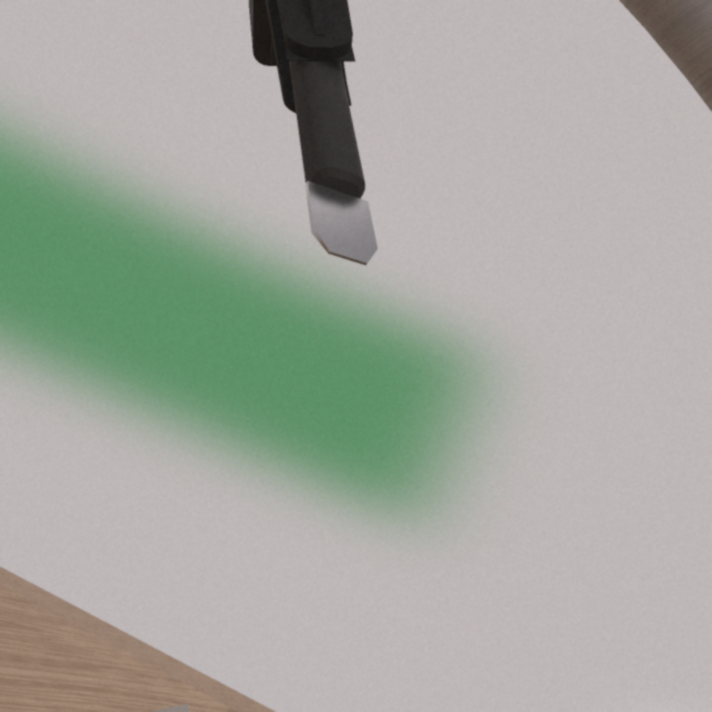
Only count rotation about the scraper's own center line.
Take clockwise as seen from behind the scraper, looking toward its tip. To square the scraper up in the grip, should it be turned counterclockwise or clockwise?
clockwise
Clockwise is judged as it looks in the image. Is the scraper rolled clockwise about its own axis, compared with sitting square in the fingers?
yes
